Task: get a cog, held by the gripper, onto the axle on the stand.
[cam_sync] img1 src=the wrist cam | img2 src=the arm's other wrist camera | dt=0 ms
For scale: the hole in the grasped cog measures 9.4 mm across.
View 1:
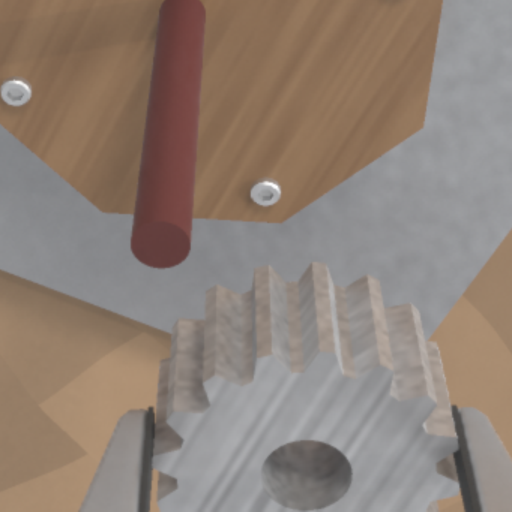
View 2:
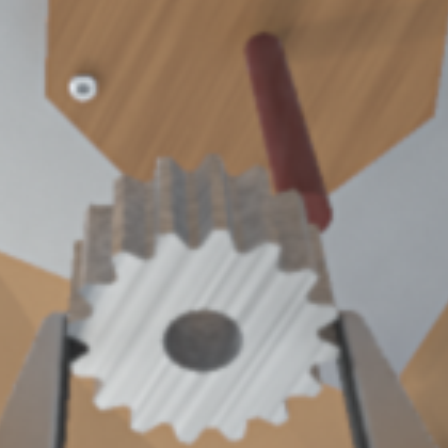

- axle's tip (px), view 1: [160, 245]
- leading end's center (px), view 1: [300, 378]
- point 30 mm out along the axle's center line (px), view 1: [141, 439]
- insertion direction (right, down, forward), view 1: [0.03, -0.46, 0.89]
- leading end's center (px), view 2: [197, 257]
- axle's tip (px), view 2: [307, 215]
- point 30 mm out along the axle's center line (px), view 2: [344, 358]
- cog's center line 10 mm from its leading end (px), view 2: [201, 313]
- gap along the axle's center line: 17 mm
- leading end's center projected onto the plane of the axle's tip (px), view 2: [190, 187]
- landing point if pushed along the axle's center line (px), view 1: [296, 276]
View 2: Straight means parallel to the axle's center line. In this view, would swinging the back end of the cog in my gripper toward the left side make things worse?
Yes
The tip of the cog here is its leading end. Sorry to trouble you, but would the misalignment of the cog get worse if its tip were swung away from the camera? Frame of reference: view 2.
No
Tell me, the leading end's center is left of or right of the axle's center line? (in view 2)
left
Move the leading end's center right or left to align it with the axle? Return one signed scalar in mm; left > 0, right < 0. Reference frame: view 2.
-15
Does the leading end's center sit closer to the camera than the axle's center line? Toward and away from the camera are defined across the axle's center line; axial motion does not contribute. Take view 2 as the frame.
yes
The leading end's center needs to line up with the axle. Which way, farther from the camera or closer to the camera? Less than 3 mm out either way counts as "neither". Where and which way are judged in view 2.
farther
